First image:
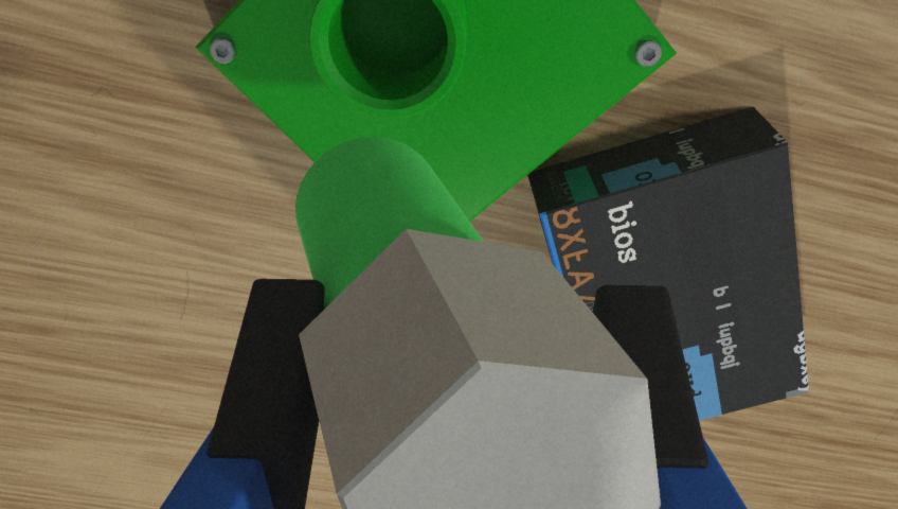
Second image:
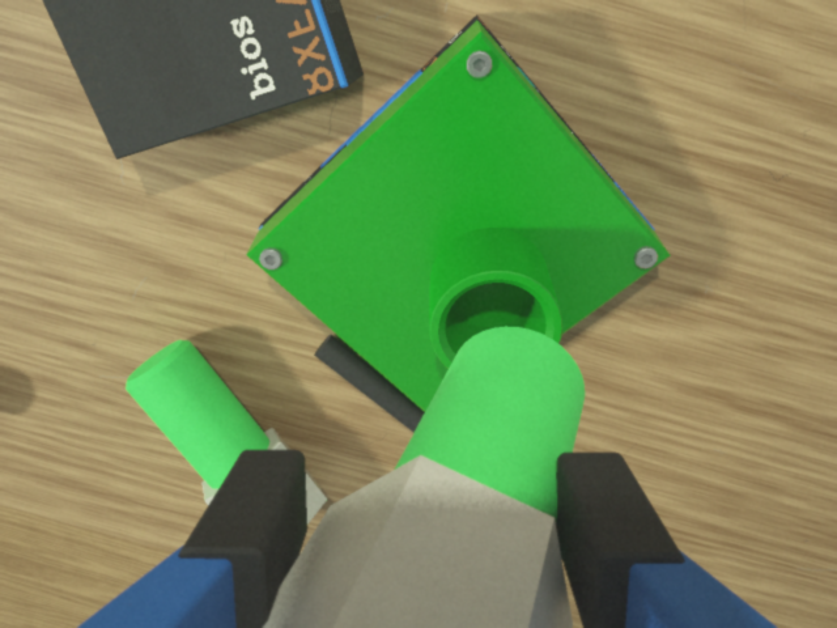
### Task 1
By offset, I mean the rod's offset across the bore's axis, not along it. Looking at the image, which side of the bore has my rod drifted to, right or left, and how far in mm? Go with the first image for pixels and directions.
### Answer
Right, 5.4 mm
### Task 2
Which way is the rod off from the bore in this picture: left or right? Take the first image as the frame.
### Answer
right
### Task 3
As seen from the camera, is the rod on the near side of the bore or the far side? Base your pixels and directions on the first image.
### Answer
far
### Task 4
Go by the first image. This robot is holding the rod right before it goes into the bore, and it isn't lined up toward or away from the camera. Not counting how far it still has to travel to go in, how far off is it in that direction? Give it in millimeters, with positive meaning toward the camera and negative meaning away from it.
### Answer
-16.3 mm
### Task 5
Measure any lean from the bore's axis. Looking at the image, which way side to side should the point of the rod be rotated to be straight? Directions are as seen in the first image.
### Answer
Right
